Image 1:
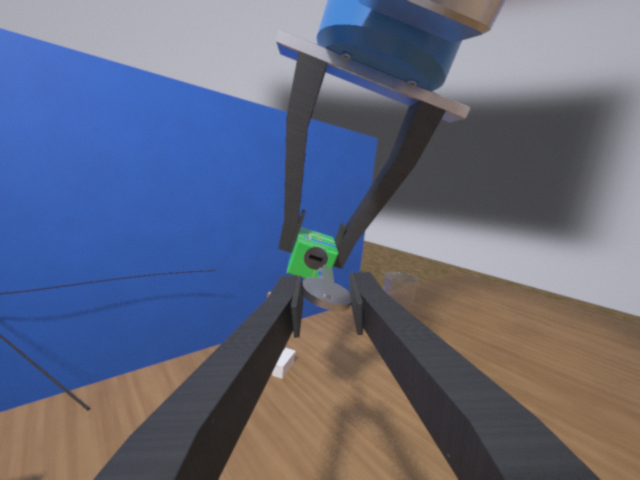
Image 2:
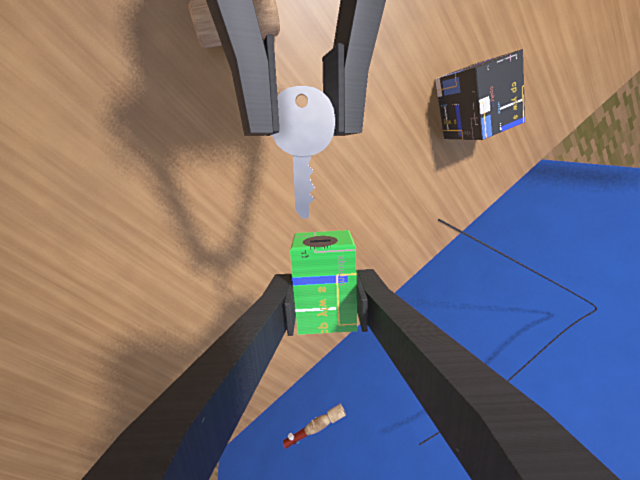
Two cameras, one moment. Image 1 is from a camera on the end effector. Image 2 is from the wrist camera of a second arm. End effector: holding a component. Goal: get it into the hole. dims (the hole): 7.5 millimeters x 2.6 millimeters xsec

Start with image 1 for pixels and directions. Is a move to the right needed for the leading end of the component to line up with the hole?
No
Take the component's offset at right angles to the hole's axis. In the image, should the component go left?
Yes
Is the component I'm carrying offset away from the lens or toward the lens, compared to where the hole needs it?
It's offset away from the lens.
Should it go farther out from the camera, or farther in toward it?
Farther in toward the camera, 2.0 mm.
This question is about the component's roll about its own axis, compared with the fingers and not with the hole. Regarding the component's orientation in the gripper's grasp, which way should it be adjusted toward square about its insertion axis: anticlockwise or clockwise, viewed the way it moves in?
Anticlockwise
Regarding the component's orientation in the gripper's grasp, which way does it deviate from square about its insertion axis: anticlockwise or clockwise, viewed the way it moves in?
Clockwise
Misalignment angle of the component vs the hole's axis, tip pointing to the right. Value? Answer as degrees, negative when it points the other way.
+2
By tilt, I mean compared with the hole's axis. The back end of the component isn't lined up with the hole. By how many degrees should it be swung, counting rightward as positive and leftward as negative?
+2°
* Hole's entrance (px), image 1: [315, 258]
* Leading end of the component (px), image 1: [325, 266]
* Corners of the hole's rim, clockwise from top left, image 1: [309, 254], [323, 258], [321, 262], [308, 258]
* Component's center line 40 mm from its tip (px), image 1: [326, 303]
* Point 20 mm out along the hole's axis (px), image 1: [316, 272]
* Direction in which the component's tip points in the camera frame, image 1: [0.00, -0.24, 0.97]
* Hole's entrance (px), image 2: [320, 241]
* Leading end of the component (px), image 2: [305, 218]
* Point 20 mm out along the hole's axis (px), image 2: [316, 185]
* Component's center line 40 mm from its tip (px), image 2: [301, 92]
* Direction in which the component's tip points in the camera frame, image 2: [0.02, 0.95, 0.31]
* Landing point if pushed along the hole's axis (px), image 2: [307, 241]
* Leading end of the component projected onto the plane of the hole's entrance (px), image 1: [324, 261]
